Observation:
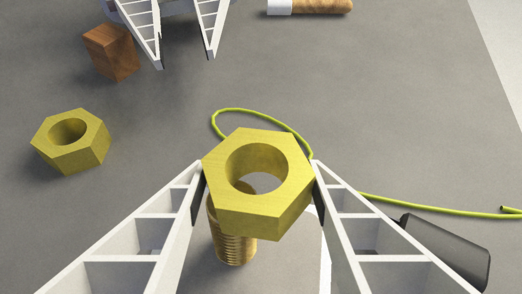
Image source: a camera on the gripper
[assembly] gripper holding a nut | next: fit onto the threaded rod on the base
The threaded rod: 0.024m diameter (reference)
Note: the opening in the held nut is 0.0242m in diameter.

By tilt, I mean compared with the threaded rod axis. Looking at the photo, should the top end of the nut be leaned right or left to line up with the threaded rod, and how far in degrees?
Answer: Right, 3°
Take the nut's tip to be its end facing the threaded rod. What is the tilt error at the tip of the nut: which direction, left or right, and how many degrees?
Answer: Right, 3°
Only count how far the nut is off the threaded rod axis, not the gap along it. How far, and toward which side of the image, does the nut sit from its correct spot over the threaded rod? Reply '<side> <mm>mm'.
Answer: right 11.4mm
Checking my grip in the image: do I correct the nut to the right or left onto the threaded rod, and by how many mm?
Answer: Left, 11.4 mm
